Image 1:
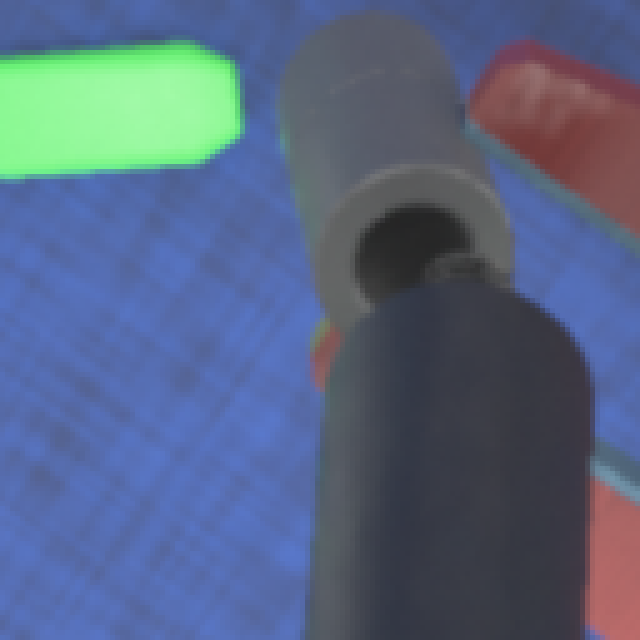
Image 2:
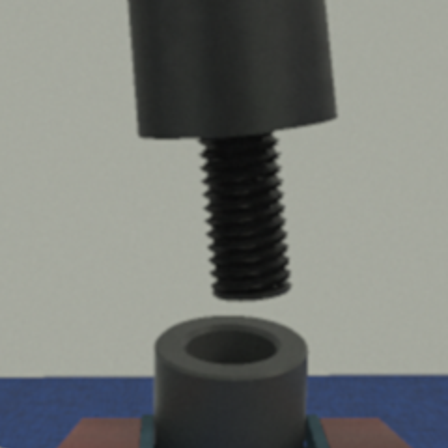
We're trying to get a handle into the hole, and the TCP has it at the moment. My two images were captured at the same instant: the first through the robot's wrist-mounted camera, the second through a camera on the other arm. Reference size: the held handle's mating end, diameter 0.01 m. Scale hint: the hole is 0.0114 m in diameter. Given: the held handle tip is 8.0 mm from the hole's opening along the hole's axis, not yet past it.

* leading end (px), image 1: (465,299)
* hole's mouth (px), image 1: (415,266)
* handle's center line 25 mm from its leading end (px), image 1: (457,438)
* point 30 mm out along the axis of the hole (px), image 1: (462,426)
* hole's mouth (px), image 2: (231,343)
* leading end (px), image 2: (252,292)
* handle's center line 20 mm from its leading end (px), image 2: (237,127)
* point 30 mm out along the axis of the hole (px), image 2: (235,108)
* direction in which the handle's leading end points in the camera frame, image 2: [0.10, 0.98, 0.20]
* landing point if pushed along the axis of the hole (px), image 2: (250,352)
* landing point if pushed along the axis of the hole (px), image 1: (452,260)
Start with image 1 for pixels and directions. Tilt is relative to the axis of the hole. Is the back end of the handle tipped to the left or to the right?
left
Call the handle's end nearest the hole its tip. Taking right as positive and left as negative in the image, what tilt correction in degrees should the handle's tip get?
-10°
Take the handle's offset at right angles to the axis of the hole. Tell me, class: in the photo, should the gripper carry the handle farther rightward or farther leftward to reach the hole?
It should carry it farther leftward.
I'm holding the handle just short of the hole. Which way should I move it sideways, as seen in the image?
Left.
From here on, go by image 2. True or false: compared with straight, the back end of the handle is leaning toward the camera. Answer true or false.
false
